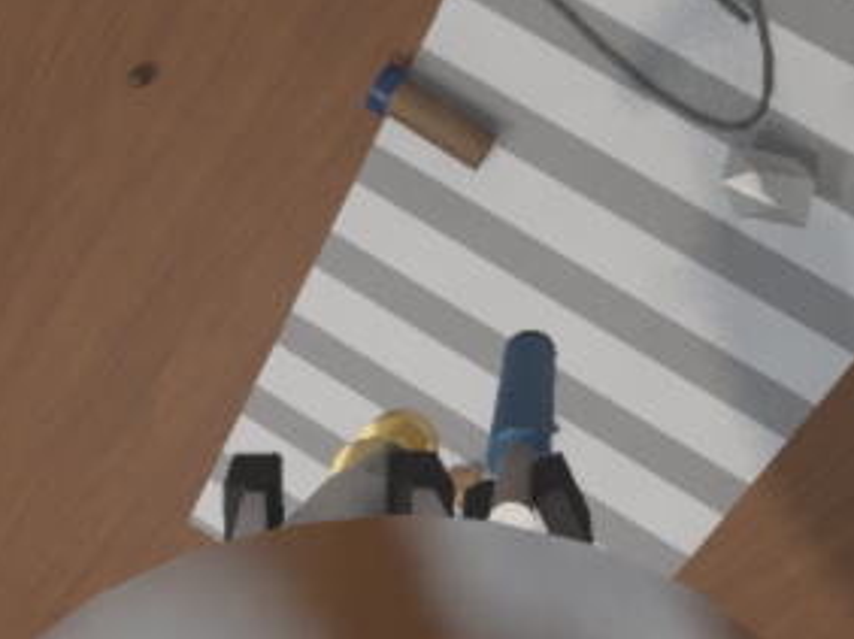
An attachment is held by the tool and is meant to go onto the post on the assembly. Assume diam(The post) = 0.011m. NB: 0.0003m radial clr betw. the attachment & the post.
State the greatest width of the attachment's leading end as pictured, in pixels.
75
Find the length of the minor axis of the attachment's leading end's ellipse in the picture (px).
73
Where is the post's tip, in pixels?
(511, 522)
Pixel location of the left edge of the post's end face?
(489, 517)
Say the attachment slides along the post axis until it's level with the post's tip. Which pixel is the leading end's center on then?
(406, 435)
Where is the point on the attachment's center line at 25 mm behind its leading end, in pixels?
(386, 466)
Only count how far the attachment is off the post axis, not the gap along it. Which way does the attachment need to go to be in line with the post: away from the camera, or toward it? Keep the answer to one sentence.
It needs to go away from the camera.
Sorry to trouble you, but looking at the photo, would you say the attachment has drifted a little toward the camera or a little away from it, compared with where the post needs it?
toward
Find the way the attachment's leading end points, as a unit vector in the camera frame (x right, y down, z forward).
[0.23, -0.27, 0.93]
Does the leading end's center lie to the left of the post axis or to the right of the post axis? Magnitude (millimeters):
29.8 mm left
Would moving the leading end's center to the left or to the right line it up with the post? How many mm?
29.8 mm right
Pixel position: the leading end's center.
(402, 445)
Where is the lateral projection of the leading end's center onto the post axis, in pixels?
(510, 534)
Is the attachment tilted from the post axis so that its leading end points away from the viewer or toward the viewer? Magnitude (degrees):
13° away
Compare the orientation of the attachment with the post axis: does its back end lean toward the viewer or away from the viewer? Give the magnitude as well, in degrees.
13° toward
